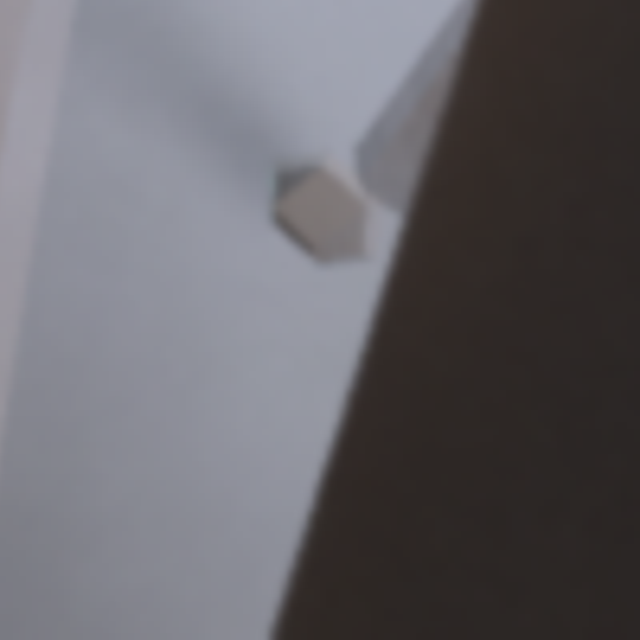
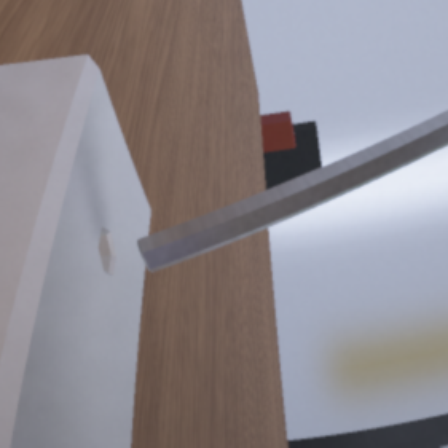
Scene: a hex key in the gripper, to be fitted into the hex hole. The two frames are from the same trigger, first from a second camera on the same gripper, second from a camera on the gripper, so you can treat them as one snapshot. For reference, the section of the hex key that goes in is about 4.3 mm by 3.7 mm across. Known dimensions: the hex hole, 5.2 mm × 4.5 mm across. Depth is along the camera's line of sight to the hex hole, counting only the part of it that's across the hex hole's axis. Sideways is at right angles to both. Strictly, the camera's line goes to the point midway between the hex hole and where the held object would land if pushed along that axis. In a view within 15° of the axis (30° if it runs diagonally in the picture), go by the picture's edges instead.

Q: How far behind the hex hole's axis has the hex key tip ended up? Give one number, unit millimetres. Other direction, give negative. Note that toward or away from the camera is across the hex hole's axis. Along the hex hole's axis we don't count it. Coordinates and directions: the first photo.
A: 0.4
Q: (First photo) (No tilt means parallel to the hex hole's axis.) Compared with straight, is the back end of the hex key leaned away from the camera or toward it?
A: Away from the camera
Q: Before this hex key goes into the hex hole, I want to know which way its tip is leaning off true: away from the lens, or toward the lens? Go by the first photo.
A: Toward the lens
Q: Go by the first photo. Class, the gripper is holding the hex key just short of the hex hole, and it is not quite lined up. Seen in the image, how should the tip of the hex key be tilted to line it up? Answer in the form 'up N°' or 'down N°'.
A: up 13°
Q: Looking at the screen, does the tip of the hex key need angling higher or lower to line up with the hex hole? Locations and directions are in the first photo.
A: Higher
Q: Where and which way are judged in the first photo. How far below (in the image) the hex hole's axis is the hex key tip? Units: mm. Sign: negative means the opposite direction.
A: 1.0
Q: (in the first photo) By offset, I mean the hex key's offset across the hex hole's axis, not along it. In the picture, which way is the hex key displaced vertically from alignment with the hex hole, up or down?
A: Down
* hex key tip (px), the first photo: [392, 185]
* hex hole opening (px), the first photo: [325, 209]
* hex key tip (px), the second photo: [142, 256]
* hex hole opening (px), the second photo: [107, 251]
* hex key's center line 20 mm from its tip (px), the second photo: [305, 193]
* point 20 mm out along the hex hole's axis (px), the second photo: [284, 234]
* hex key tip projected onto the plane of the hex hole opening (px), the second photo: [110, 258]
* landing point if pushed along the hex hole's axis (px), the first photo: [345, 222]
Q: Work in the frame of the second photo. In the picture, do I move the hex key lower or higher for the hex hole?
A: Move it higher in the picture.
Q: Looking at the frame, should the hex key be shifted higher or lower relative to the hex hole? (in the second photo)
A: Higher
